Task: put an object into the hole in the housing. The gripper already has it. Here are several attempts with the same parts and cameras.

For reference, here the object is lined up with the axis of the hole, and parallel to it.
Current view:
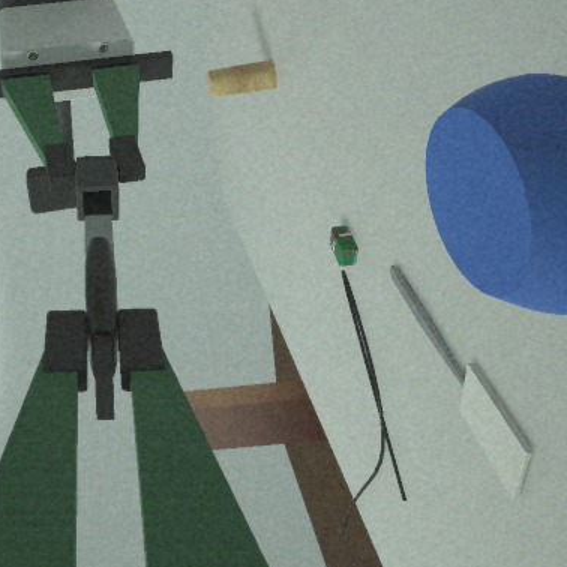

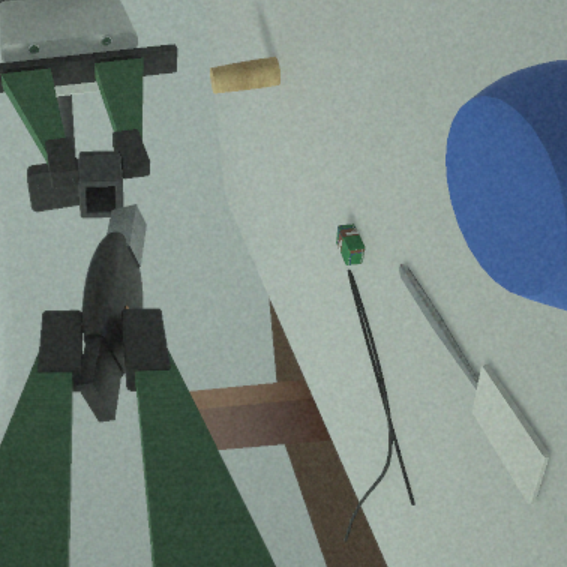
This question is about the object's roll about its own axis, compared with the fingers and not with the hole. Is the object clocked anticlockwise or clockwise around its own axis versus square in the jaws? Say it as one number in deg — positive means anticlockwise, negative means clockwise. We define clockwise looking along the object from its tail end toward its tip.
+22
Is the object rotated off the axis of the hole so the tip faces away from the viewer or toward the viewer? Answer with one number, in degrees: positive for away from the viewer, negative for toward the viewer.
-4
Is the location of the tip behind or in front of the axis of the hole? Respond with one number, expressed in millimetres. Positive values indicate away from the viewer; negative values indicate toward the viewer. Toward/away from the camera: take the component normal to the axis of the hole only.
+1.8
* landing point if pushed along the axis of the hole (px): x=127, y=202
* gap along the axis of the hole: 9.1 mm

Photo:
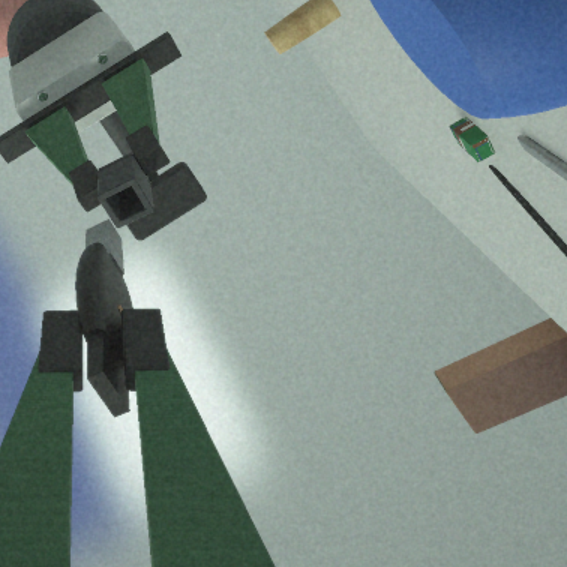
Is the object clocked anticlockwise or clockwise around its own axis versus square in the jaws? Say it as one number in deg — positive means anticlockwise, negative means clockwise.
+27
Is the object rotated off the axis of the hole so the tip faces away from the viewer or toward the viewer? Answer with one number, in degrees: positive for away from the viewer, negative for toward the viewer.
0
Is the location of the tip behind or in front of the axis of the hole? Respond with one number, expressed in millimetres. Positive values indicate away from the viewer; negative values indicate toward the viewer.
+5.7
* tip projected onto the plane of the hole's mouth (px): x=104, y=218
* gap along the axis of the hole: 10.4 mm

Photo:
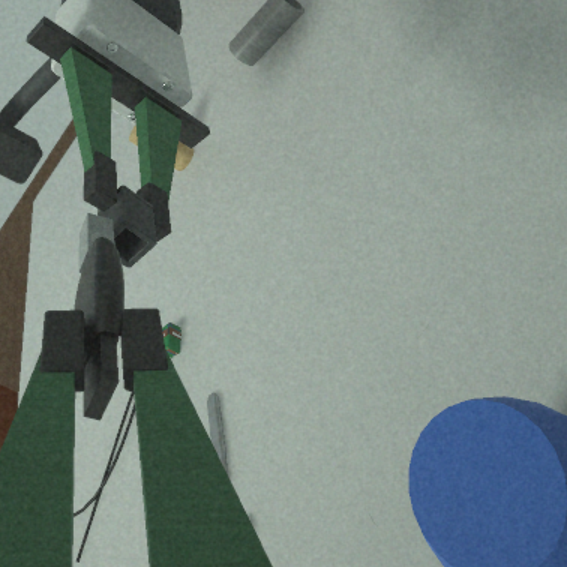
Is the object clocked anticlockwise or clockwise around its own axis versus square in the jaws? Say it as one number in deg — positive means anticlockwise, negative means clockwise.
-20
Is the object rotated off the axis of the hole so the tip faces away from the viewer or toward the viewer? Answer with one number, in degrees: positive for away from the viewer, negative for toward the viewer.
+3
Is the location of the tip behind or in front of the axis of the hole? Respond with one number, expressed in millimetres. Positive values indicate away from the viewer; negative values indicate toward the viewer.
-9.4
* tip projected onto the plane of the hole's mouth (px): x=95, y=224
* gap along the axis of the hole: 1.1 mm

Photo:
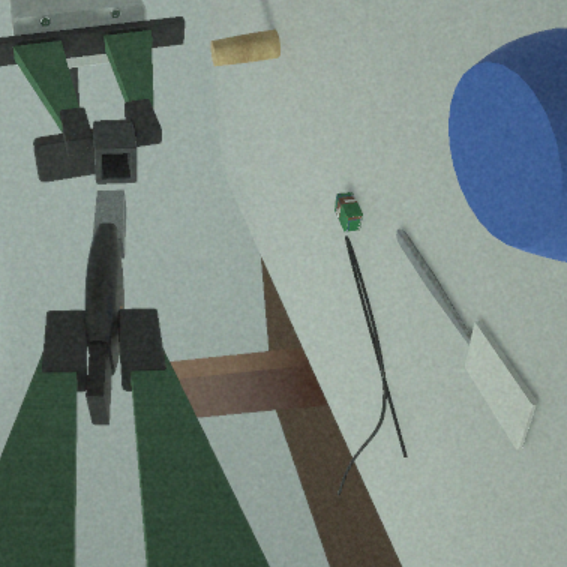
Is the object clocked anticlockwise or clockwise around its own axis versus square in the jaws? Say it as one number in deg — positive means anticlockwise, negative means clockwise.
+5
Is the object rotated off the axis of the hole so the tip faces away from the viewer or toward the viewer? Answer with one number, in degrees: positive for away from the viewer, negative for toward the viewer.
-10
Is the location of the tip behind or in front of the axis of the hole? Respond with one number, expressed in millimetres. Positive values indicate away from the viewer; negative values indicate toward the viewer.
-0.8
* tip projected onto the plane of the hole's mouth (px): x=109, y=165
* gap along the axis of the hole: 22.4 mm

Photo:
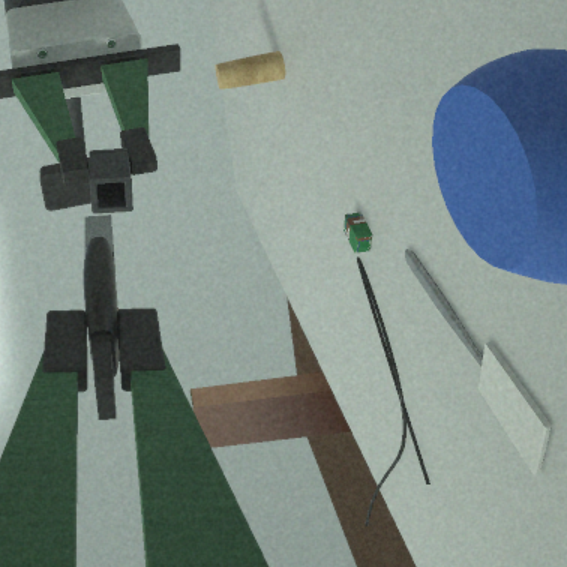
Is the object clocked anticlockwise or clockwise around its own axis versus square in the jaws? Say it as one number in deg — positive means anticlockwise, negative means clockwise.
+3
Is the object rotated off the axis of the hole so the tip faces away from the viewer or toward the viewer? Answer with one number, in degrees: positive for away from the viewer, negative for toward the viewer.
0
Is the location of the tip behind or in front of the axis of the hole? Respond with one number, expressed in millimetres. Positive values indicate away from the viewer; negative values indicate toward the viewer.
+0.2
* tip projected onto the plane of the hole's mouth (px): x=97, y=196
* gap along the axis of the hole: 19.2 mm

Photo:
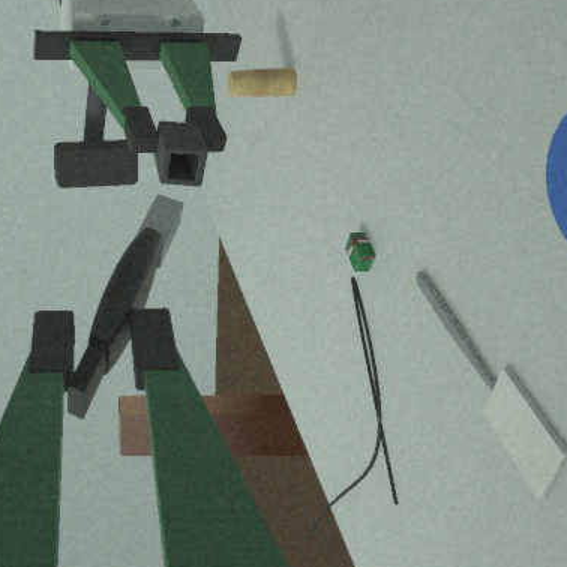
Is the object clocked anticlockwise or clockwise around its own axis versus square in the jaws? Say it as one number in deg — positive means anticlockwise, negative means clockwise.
-4
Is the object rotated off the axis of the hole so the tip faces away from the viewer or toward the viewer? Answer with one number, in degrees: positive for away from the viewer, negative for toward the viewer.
-6
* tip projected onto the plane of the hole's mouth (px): x=160, y=170
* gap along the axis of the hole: 24.5 mm

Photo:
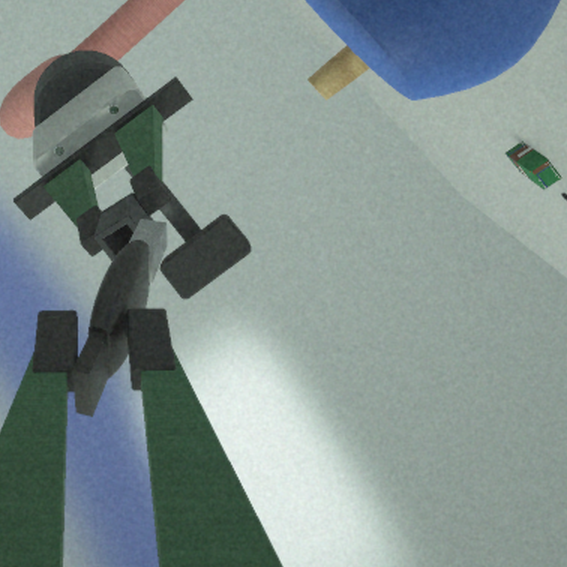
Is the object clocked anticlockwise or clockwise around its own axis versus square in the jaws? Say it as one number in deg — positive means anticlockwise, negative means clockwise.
+2
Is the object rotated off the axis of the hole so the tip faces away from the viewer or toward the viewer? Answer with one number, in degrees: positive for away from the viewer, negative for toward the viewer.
-11
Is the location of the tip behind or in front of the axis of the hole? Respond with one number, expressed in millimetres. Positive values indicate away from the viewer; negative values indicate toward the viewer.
-8.0
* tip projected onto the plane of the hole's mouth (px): x=154, y=226
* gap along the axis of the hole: 4.5 mm
